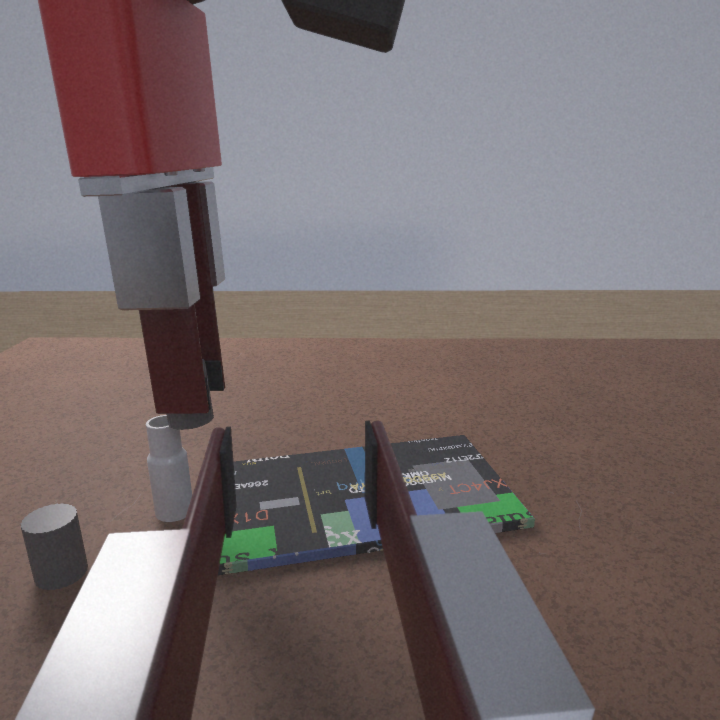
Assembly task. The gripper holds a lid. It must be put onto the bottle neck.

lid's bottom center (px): (191, 420)
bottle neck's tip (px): (162, 421)
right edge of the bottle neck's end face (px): (178, 419)
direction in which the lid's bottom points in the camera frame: [0.07, 0.95, 0.31]
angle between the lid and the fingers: 3°
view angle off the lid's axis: 68°

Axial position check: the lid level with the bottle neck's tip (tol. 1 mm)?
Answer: yes
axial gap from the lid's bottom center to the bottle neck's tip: 1 mm
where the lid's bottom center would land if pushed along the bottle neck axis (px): (191, 422)

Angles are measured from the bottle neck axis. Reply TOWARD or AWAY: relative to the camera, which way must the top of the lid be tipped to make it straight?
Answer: TOWARD

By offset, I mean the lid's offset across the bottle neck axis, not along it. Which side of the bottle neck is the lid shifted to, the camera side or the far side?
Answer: The camera side, 6 mm.

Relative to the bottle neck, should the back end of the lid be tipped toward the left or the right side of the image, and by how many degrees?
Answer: Toward the right side, 3 degrees
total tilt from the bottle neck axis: 4°
